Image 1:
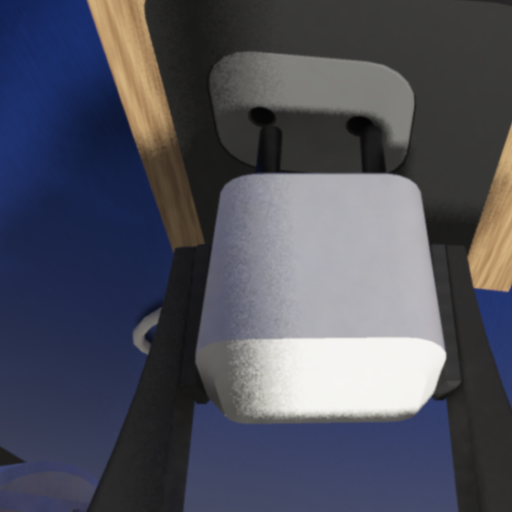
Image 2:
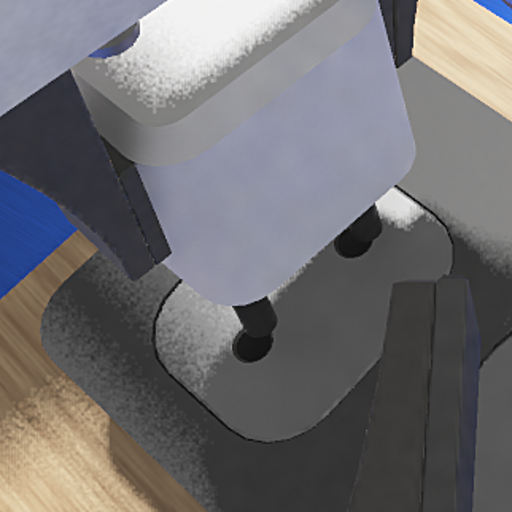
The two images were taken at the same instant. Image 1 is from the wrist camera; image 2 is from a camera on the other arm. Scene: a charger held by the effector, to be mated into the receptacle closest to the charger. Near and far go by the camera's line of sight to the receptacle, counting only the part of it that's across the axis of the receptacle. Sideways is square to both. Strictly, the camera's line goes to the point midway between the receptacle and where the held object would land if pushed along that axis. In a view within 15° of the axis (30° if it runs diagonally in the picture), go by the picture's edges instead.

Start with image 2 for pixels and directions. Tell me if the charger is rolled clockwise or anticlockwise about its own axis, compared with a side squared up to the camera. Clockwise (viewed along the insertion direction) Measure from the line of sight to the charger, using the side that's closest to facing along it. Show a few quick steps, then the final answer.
Across its tip, its midline runs from (249, 335) to (378, 221)
Square to the camera, that would run from (232, 311) to (396, 242)
So it's rolled about 23° anticlockwise
So: Anticlockwise
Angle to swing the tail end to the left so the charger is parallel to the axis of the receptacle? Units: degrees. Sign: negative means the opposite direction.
7
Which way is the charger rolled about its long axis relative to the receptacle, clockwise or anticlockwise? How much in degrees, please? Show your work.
Across its tip, its midline runs from (249, 335) to (378, 221)
Matched to the receptacle, that would run from (249, 335) to (378, 221)
So it's rolled about 0°
So: 0 degrees
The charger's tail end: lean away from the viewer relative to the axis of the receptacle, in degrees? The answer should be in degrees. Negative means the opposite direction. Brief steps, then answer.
If it were straight, the charger would be seen about 31° from end-on
It's seen about 35° from end-on
Its tail end leans 35 - 31 = 4° away from the viewer, so its tip points toward the viewer
So: 4
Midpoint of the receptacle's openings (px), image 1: (310, 121)
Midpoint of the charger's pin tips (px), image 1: (321, 131)
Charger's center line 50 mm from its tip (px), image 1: (321, 393)
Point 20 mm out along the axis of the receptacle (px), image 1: (293, 203)
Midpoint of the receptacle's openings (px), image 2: (304, 290)
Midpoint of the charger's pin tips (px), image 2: (316, 276)
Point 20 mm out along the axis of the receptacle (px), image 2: (253, 223)
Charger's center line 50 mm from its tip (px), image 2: (211, 24)
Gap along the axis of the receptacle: 1.6 mm
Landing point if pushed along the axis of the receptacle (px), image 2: (319, 281)
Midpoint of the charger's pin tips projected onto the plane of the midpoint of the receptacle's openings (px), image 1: (322, 125)
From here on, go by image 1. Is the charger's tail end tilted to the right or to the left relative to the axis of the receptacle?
Right
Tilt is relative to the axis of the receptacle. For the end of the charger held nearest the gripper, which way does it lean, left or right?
right
